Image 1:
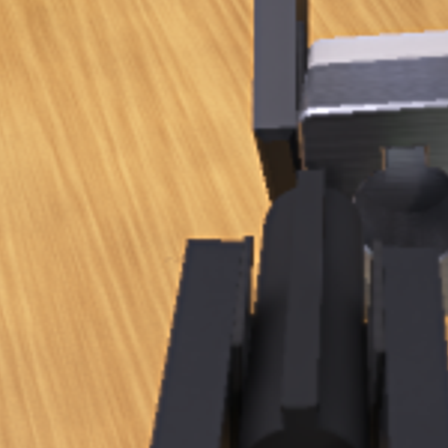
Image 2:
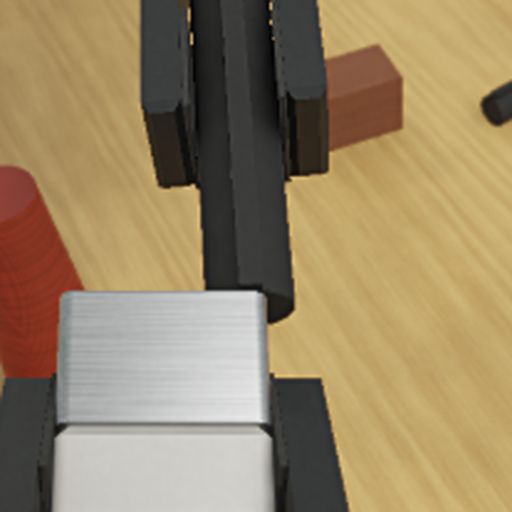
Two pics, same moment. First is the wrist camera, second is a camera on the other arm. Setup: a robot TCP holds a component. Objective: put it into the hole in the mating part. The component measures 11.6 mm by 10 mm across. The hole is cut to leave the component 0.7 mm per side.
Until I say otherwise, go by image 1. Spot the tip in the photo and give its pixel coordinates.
[313, 229]
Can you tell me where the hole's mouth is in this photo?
[409, 215]
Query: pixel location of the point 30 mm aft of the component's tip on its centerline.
[306, 389]
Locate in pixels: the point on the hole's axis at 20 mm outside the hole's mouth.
[412, 310]
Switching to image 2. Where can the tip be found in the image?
[250, 310]
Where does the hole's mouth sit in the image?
[163, 336]
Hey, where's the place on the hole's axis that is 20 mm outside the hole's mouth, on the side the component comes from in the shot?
[163, 177]
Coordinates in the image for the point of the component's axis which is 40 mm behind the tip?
[230, 16]
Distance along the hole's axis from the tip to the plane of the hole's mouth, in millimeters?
2.9 mm
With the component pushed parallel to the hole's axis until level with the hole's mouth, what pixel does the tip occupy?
[251, 335]
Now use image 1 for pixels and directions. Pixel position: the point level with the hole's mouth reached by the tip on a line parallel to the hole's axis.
[314, 217]
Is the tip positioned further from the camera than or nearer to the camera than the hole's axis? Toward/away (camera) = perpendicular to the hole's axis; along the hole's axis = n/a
Further
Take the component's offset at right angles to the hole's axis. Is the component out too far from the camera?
Yes
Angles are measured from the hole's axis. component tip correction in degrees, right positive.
2
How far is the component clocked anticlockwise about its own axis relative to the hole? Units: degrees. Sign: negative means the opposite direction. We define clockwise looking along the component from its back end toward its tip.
-3
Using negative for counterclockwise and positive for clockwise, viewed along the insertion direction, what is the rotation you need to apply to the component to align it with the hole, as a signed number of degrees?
-3°
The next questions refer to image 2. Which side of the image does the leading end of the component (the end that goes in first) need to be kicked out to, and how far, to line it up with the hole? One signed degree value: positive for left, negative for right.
2°
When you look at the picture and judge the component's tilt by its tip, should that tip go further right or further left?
The tip should go further left.
